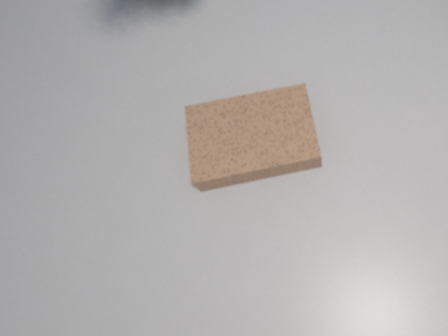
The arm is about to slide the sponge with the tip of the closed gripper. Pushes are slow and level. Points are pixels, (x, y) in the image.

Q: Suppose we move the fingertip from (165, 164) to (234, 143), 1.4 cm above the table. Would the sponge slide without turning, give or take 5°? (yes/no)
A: yes
